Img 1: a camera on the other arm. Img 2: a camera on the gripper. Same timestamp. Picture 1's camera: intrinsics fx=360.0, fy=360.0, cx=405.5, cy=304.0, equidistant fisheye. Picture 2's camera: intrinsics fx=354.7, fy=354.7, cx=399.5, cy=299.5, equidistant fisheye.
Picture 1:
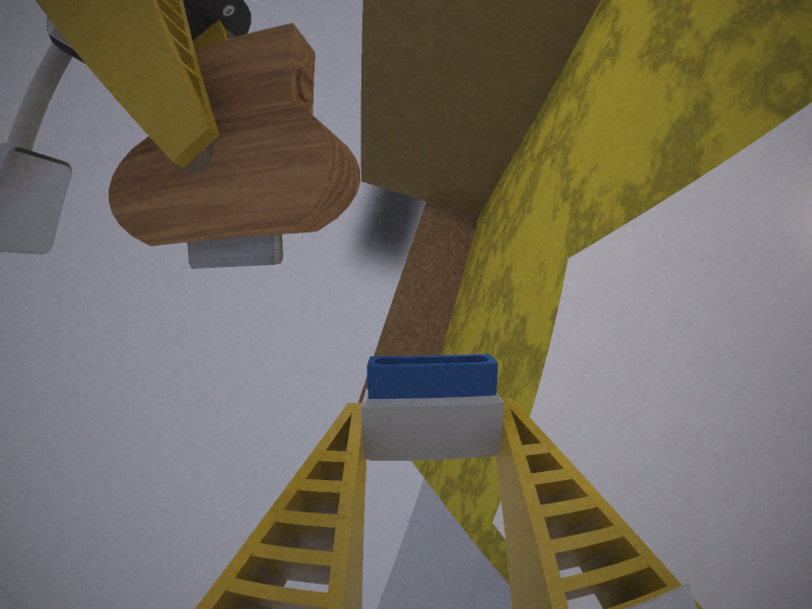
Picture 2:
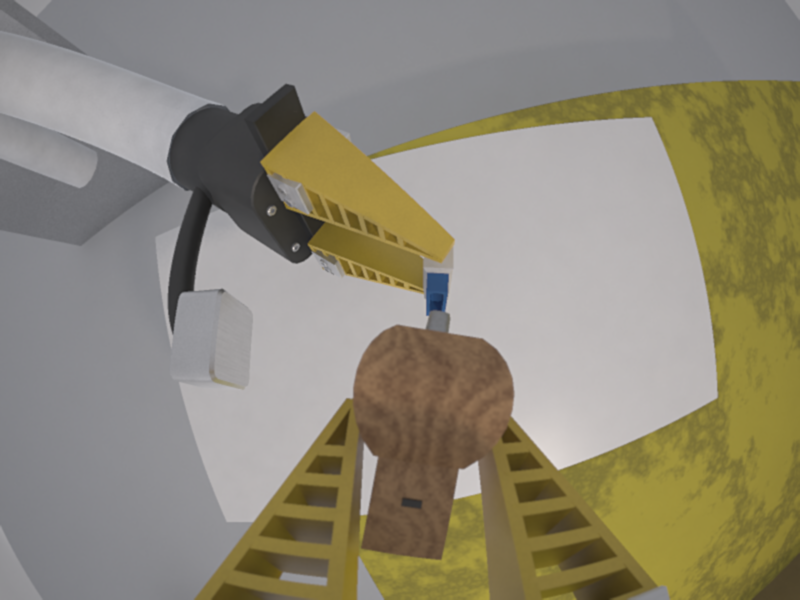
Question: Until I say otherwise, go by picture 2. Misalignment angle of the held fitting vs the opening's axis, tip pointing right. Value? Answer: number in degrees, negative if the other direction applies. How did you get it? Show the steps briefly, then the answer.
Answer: Tip at (435, 326)
50 mm back along its center line: (403, 516)
If it were straight, that would be at (422, 518)
The difference has a component of 19.1 px left
At about 4.08 px/mm, that's 19.1 / 4.08 = 4.7 mm
Its tail end leans asin(4.7 / 50) = 5° that way, so its tip points right
So: +5
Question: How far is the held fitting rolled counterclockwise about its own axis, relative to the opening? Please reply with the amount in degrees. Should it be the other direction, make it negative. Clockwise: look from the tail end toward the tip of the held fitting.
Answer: -4
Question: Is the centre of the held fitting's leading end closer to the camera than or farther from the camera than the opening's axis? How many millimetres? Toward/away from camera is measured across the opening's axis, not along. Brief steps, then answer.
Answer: Picture 2: tip at (435, 326), opening at (436, 305)
Picture 1: tip at (233, 265), opening at (431, 360)
Let g be the gap along the axis, d the offset away from picture 2's camera, and s the offset to the right in picture 2
s ≈ 0.1 mm
In picture 2 it looks 5.5 mm out along the axis: 0.94 g + 0.34 d = 5.5
In picture 1 it looks -46.3 mm across the axis (right is positive): 1.0 d - 0.09 s = -46.3
Solving: g = 22.6 mm, d = -46.3 mm
So: closer, 46.3 mm
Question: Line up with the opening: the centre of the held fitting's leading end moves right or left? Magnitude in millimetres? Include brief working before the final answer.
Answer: Tip at (435, 326), opening at (436, 305)
Gap along the axis ≈ 22.9 mm
Pushed straight in, it lands at (438, 249)
Its miss has a component of 0.3 px right
Scale that way ≈ 2.88 px/mm
Offset = 0.3 / 2.88 = 0.1 mm
So: left, 0.1 mm
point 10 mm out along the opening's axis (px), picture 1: (431, 317)
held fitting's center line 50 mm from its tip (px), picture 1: (235, 67)
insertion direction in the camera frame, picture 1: [0.01, 0.99, 0.12]
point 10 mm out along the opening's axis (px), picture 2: (435, 328)
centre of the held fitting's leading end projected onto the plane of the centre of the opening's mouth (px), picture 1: (240, 359)
